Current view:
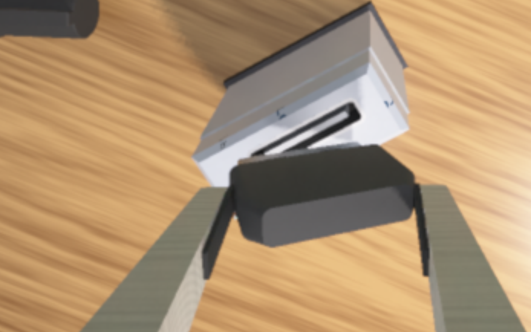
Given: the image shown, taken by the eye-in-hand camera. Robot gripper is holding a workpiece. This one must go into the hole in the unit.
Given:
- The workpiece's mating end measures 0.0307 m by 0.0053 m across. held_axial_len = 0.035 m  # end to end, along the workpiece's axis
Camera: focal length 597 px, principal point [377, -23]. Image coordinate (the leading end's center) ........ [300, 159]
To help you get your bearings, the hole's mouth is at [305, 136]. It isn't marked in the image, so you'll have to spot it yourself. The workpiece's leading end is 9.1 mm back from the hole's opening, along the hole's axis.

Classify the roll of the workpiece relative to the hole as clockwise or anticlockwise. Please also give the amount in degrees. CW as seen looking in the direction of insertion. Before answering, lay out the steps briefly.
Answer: Across its leading end, its midline runs from [237, 169] to [359, 150]
Matched to the hole, that would run from [246, 199] to [351, 123]
So it's rolled about 29° clockwise
Final answer: 29° clockwise

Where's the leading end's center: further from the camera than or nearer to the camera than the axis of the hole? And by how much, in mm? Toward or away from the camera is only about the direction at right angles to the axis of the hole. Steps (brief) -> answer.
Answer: Leading end at [300, 159], hole at [305, 136]
Gap along the axis ≈ 9.1 mm
Pushed straight in, it lands at [304, 142]
Its miss has a component of 5.7 px further from the camera
Scale that way ≈ 3.52 px/mm
Offset = 5.7 / 3.52 = 1.6 mm
Final answer: 1.6 mm further

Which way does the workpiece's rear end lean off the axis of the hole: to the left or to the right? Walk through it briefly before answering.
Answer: Leading end at [300, 159]
30 mm back along its center line: [334, 205]
If it were straight, that would be at [283, 237]
The difference has a component of 43.1 px to the right
At about 5.04 px/mm, that's 43.1 / 5.04 = 8.6 mm
Its rear end leans asin(8.6 / 30) = 17° that way, so its leading end points to the left
Final answer: Right

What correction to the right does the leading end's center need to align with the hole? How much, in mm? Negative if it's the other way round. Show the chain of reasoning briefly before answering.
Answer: Leading end at [300, 159], hole at [305, 136]
Gap along the axis ≈ 9.1 mm
Pushed straight in, it lands at [304, 142]
Its miss has a component of 0.2 px to the left
Scale that way ≈ 3.84 px/mm
Offset = 0.2 / 3.84 = 0.1 mm
Final answer: 0.1

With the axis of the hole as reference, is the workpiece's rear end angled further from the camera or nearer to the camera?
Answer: Nearer

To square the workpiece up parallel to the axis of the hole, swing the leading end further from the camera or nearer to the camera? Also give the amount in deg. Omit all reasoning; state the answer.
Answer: 15° nearer
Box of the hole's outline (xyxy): [250, 101, 361, 170]
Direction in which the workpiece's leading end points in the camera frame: [-0.35, -0.02, 0.94]
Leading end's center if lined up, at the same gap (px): [301, 154]
